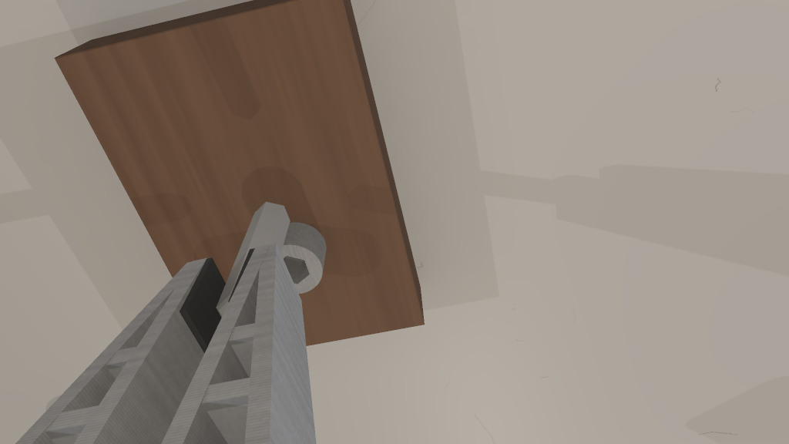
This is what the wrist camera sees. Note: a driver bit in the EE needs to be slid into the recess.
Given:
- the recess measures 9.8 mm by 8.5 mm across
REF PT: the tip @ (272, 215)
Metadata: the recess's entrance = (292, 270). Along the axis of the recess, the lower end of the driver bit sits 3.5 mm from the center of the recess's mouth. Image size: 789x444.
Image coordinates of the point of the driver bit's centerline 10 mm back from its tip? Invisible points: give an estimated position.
(265, 237)
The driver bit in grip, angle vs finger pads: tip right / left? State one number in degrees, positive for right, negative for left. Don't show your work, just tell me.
-1
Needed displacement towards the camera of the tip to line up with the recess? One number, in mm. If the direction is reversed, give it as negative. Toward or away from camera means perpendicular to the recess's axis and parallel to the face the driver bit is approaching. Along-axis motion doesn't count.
-17.5
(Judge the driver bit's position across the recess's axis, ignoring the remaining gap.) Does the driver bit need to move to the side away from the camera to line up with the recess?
Yes
